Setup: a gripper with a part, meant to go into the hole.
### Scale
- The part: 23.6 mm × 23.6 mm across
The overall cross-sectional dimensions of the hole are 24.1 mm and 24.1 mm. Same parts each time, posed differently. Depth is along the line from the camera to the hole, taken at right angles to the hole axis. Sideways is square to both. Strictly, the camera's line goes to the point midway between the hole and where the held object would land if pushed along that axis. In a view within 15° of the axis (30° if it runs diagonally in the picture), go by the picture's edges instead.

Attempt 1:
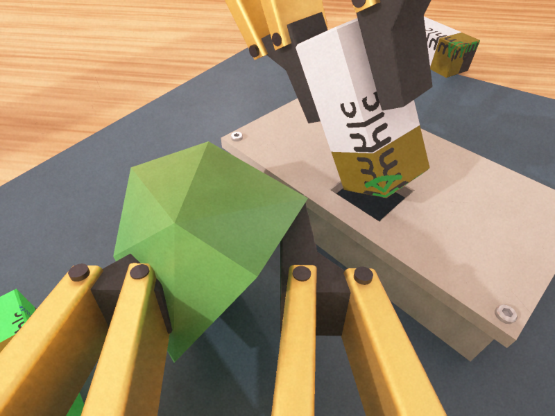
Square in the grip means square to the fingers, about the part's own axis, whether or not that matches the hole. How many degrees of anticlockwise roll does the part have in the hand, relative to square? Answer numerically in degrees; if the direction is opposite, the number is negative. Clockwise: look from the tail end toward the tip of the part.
-10.8

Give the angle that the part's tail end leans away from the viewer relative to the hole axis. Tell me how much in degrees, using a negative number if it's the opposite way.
14.3

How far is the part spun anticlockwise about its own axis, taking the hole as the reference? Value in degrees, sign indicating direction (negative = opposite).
-9.6

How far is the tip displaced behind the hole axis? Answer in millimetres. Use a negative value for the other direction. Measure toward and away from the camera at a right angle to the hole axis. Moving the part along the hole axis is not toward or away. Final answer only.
-1

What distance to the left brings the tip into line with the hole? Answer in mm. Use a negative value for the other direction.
4

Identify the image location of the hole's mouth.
(371, 189)

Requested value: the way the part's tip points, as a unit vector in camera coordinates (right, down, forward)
[0.37, 0.86, 0.35]

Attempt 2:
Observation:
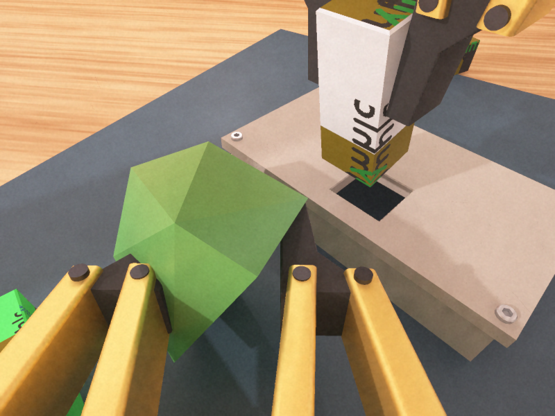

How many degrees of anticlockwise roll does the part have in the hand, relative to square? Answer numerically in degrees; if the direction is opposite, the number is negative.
-0.1

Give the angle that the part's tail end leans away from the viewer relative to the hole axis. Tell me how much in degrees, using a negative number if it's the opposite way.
-9.4

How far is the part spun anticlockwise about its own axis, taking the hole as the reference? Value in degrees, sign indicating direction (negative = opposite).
-0.4

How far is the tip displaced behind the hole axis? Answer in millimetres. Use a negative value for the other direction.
4

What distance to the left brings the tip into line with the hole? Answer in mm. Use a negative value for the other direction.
-6

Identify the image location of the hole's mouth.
(371, 189)

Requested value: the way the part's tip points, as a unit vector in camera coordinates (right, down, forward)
[0.13, 0.59, 0.80]

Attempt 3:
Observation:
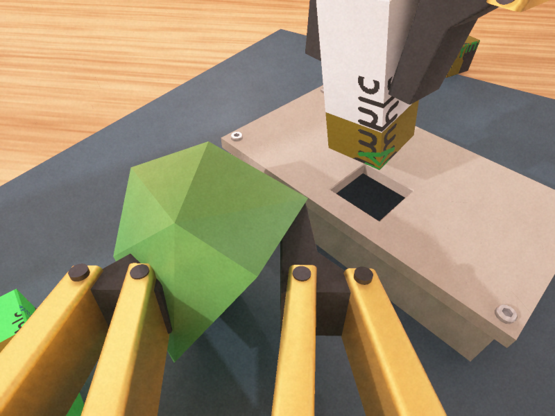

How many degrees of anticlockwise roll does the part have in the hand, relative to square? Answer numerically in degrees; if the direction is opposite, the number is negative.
3.5

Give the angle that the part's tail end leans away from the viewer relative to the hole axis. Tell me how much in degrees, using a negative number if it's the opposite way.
-5.8

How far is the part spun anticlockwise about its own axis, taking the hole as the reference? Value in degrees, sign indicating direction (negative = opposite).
2.0

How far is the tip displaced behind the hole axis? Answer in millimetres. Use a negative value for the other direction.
9

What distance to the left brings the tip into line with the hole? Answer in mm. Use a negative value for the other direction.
-5

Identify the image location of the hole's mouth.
(371, 189)

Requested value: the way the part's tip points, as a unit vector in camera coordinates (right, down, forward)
[0.18, 0.65, 0.74]

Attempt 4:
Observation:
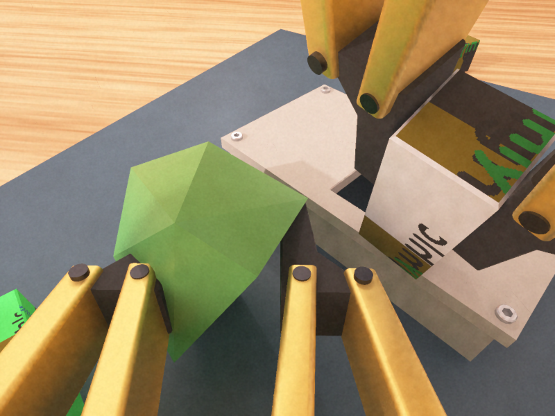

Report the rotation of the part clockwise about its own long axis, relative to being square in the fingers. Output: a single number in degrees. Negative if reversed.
-4.1

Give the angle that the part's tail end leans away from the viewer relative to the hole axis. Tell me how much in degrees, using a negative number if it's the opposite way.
-20.5

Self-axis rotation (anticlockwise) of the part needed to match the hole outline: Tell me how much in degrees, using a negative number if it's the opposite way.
-0.6

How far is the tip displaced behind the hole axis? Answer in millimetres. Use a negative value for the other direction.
-23

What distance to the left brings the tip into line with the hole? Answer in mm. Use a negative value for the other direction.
17

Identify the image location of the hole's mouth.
(371, 189)

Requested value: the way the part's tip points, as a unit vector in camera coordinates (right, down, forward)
[0.11, 0.40, 0.91]
